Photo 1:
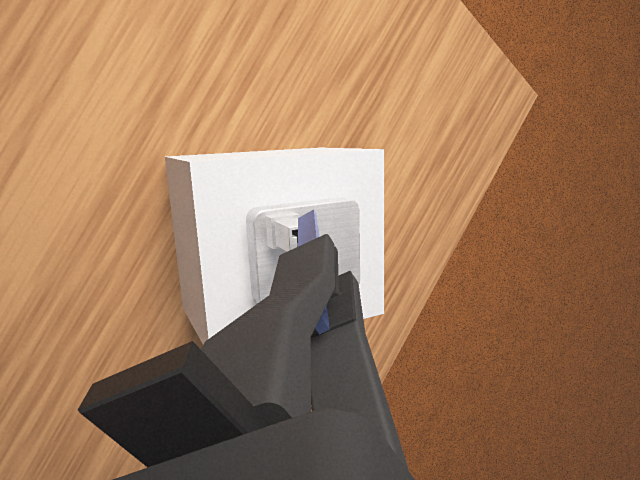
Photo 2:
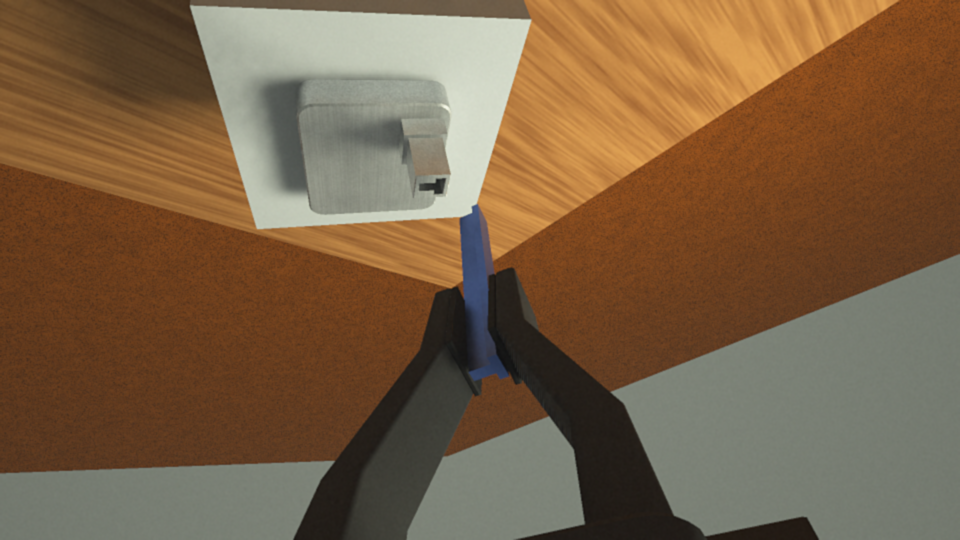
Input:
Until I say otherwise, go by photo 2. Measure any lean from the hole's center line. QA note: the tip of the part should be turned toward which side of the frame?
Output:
Left

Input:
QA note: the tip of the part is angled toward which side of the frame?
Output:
Right

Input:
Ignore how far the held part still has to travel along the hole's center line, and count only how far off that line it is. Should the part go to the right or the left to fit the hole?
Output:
It should go to the left.

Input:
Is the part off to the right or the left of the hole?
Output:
It's off to the right.

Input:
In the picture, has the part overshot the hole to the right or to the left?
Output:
It has overshot to the right.

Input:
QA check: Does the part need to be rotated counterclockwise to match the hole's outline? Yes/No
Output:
No

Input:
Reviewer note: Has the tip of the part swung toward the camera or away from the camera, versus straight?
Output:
The tip has swung 27° away from the camera.

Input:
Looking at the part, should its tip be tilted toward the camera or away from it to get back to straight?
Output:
toward

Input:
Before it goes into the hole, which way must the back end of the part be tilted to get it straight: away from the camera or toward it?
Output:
The back end must be tilted 27° away from the camera.
